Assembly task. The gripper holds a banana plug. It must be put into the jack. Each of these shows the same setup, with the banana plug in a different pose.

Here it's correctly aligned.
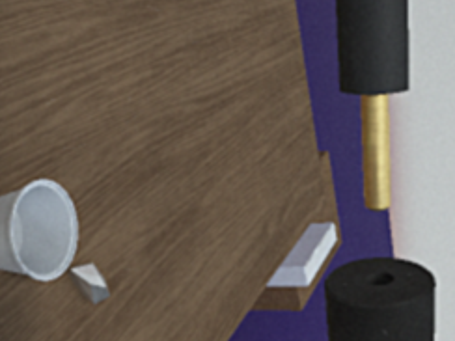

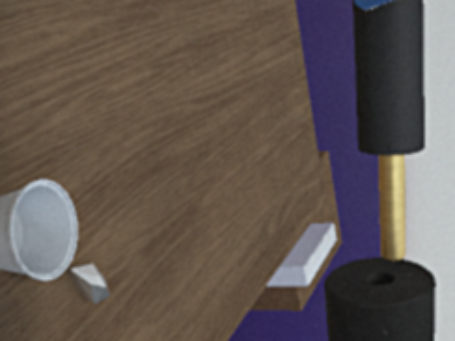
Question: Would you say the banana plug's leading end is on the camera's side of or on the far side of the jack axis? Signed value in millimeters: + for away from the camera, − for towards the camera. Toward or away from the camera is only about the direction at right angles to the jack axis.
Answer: 2.1
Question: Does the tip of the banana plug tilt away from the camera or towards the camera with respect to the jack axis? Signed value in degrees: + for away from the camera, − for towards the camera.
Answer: 0

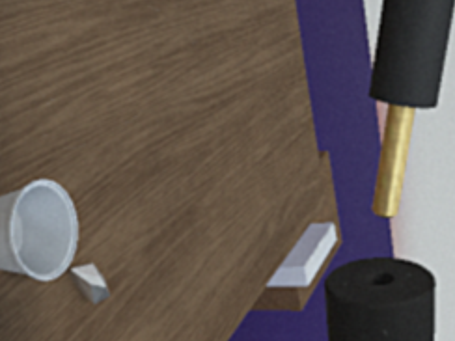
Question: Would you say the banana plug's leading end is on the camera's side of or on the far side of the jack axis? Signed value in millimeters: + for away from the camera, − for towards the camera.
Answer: 1.1
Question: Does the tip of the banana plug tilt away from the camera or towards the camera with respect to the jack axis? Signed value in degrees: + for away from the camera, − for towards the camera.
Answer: 1

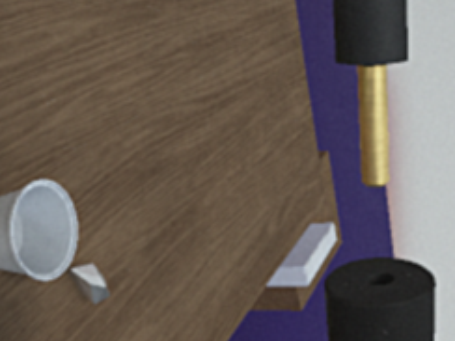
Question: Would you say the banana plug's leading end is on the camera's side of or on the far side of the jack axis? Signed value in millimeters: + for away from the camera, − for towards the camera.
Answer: -2.2
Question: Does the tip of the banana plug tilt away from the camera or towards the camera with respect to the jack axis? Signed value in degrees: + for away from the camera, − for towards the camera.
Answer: 0

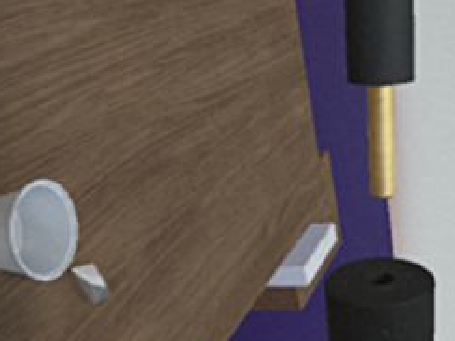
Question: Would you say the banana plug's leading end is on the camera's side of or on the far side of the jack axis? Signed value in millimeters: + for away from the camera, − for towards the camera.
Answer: 3.5
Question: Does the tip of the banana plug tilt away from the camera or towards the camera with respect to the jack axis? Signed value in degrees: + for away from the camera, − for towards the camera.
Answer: 0

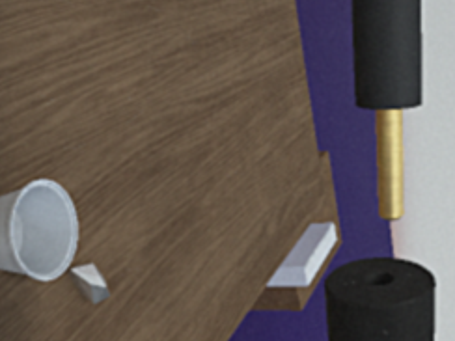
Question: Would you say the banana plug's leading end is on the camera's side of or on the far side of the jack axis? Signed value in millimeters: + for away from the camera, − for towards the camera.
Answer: 3.3
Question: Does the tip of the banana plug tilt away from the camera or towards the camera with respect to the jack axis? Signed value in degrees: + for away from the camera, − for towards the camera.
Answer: 0

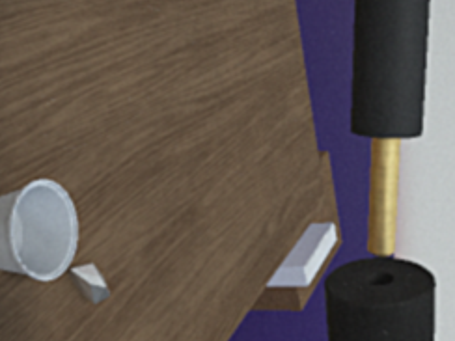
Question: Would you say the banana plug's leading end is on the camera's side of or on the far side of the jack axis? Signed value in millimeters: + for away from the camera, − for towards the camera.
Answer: -4.8
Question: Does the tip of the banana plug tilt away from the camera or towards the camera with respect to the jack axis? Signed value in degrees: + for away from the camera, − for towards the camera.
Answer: -2

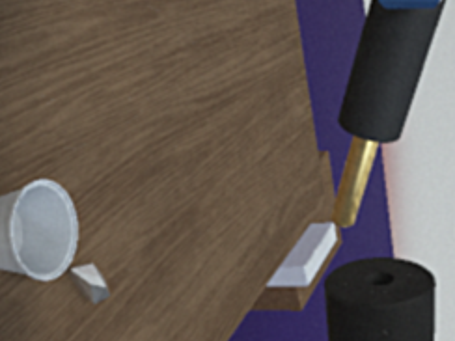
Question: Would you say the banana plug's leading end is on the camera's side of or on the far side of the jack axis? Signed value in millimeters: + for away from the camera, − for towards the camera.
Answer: 8.8
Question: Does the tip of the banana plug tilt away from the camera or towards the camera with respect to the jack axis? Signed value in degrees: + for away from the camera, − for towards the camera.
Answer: 13
